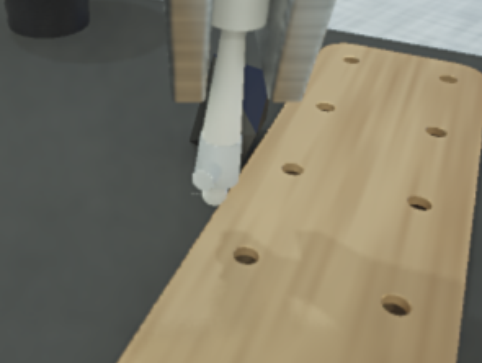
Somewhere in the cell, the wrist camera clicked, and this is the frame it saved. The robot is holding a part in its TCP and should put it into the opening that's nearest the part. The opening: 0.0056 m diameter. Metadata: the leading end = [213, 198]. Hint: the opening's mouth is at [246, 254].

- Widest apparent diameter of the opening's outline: 26 px
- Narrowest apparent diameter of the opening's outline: 17 px
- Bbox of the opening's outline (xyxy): [233, 246, 259, 263]
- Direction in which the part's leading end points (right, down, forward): [-0.03, 0.80, 0.59]
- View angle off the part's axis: 52 degrees
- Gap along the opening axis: 13.1 mm
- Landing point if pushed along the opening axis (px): [210, 244]
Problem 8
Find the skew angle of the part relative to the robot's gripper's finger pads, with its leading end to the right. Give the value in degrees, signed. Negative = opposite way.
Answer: -2
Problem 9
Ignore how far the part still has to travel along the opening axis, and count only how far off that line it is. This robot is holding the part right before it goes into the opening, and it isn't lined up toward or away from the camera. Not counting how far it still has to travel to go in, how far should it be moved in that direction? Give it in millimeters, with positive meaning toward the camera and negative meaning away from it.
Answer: +1.9 mm
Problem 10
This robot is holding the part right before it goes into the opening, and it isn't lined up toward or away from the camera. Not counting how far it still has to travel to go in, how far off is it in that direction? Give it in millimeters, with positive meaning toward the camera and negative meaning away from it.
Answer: -1.9 mm
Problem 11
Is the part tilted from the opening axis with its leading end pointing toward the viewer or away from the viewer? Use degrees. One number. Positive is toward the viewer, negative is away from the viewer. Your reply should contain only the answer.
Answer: 0
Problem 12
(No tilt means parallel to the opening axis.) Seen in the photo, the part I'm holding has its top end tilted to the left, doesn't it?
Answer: No
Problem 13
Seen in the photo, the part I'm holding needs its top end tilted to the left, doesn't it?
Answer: Yes
